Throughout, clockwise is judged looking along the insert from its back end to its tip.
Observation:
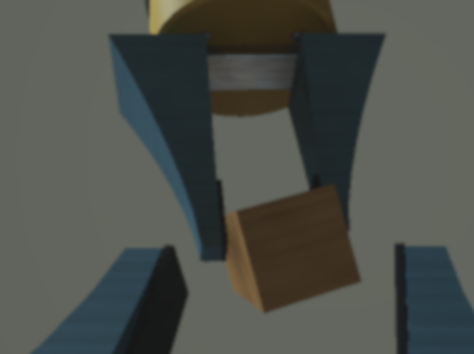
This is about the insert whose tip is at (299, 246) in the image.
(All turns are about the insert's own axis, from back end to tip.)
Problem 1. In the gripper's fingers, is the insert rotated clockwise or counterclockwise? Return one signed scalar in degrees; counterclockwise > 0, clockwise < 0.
-12

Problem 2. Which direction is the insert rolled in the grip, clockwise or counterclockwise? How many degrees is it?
Clockwise, 12°

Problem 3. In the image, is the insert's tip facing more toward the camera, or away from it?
Toward
